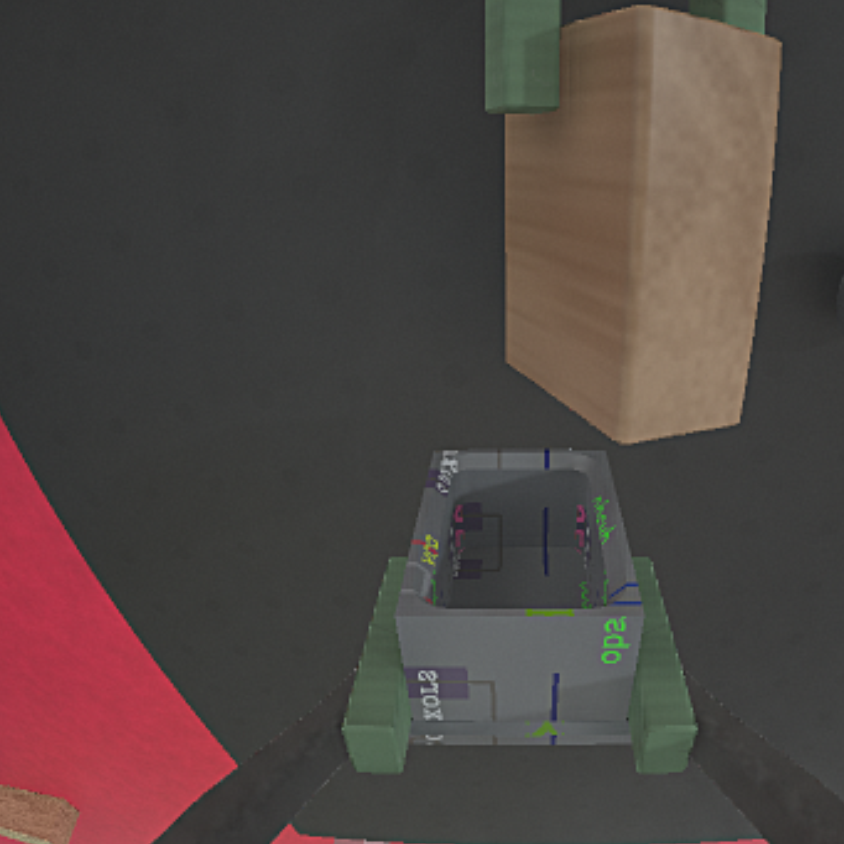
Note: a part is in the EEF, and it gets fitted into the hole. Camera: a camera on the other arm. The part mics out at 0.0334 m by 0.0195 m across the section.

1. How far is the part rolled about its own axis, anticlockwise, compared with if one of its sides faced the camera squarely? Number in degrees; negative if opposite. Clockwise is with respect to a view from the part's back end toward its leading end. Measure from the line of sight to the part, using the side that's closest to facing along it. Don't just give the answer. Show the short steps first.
Across its leading end, its midline runs from (555, 397) to (667, 381)
Square to the camera, that would run from (548, 383) to (680, 394)
So it's rolled about 33° anticlockwise
Answer: +33

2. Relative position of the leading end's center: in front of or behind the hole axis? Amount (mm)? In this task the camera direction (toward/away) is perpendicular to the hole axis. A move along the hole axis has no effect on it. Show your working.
Leading end at (614, 388), hole at (519, 516)
Gap along the axis ≈ 17.1 mm
Pushed straight in, it lands at (606, 492)
Its miss has a component of 28.3 px away from the viewer
Scale that way ≈ 3.47 px/mm
Offset = 28.3 / 3.47 = 8.2 mm
Answer: behind, 8.2 mm

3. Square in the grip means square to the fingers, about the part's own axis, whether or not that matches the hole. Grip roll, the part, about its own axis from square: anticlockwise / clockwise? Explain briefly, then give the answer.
Across its leading end, its midline runs from (555, 397) to (667, 381)
Square in the fingers, that would run from (551, 394) to (672, 384)
So it's rolled about 8° anticlockwise
Answer: anticlockwise

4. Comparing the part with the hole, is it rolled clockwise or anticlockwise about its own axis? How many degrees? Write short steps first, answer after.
Across its leading end, its midline runs from (555, 397) to (667, 381)
Matched to the hole, that would run from (547, 387) to (678, 391)
So it's rolled about 25° anticlockwise
Answer: anticlockwise, 25°

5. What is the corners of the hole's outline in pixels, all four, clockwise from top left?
(451, 458), (588, 458), (614, 597), (425, 597)

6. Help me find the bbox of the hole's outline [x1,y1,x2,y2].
[425, 458, 614, 597]

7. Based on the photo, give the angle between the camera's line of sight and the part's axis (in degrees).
69°

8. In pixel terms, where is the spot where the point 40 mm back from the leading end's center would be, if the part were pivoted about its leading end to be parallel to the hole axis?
(628, 100)
